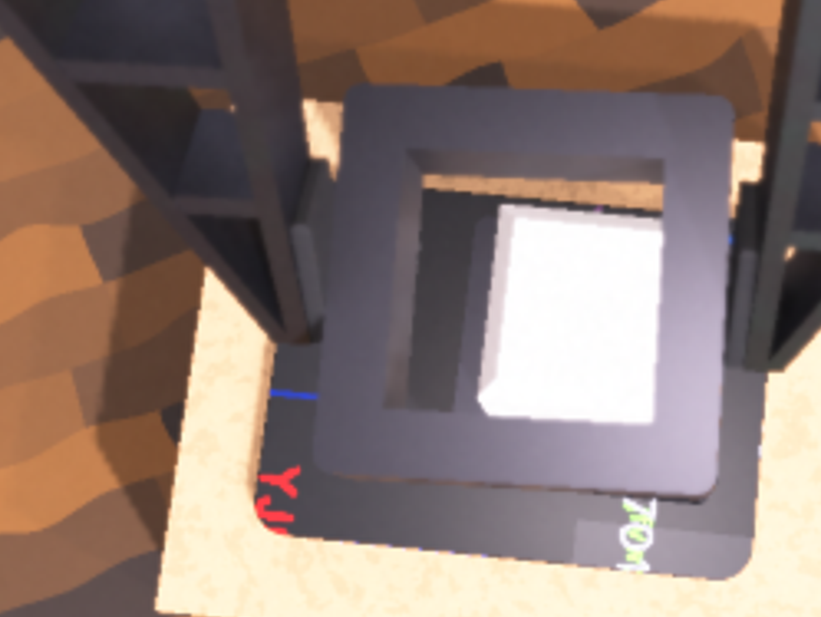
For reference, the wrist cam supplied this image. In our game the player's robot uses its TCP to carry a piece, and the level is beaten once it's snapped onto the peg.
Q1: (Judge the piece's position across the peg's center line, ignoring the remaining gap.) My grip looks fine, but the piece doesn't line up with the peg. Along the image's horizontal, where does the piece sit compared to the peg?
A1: To the left of it.

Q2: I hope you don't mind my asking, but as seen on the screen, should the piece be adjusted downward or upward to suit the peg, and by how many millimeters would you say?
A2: Upward, 5 mm

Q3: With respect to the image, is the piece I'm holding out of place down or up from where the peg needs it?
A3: down

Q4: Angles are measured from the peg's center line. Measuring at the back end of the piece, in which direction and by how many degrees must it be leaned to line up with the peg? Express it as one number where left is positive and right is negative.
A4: -4°

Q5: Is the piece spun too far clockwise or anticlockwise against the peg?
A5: anticlockwise
